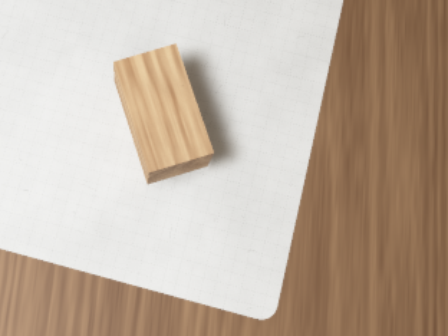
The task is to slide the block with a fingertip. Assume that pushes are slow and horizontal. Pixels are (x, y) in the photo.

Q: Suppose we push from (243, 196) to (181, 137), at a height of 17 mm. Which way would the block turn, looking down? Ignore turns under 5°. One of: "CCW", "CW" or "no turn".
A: no turn
